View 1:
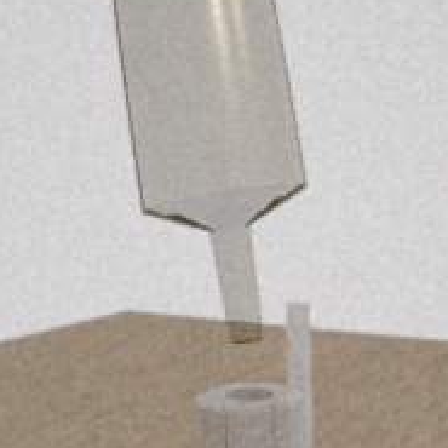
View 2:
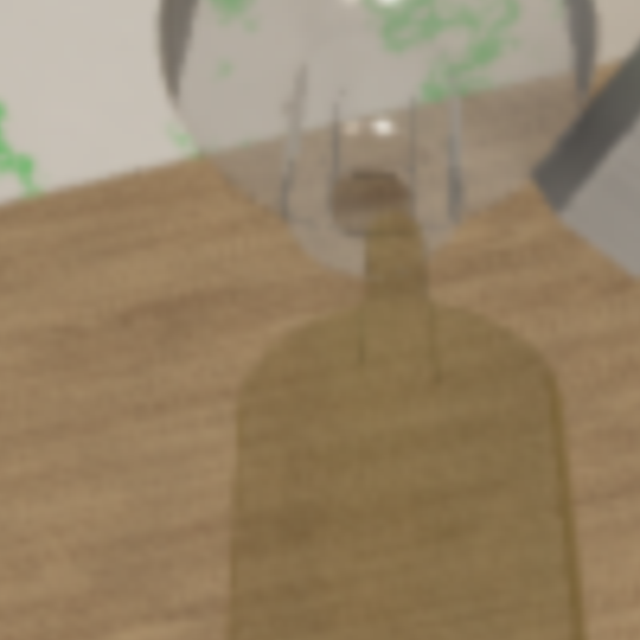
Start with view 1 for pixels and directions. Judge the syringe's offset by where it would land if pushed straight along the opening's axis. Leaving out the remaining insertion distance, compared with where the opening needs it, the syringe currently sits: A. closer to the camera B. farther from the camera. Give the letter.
A
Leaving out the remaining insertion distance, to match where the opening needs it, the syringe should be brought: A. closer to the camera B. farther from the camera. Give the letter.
B
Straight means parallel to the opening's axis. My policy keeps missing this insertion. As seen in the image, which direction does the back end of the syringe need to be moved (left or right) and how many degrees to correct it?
Right, 7 degrees
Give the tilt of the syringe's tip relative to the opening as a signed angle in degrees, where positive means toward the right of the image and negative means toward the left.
+7°
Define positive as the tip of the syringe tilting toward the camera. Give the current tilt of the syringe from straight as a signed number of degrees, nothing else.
6
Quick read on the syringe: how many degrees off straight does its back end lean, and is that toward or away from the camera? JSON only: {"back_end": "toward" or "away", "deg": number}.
{"back_end": "away", "deg": 6}
